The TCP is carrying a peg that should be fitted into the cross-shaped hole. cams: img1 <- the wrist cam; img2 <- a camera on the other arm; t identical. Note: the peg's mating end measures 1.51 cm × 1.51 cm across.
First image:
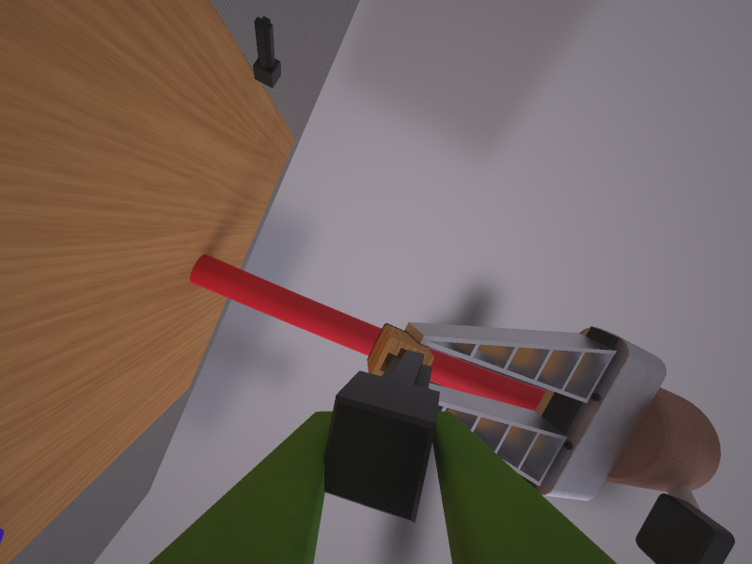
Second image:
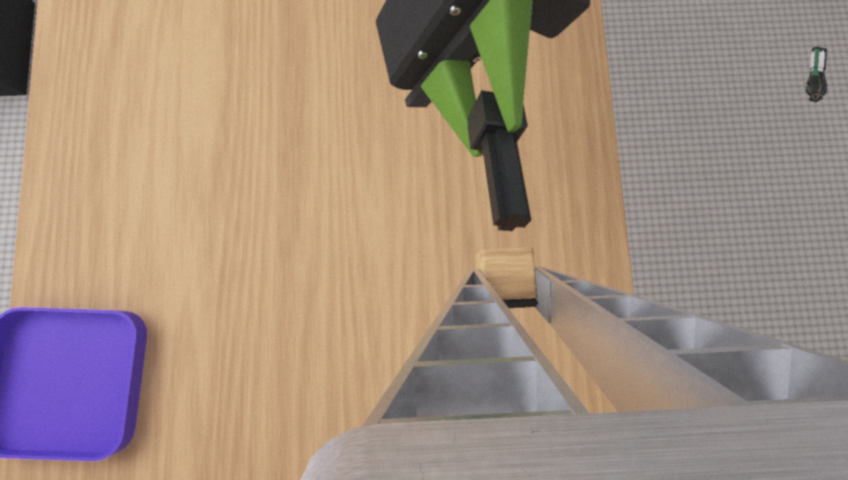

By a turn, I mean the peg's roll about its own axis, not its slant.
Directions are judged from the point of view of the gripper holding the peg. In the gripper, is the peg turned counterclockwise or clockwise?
Clockwise
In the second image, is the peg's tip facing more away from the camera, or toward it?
Toward
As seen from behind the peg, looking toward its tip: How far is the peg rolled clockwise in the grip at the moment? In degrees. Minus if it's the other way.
11
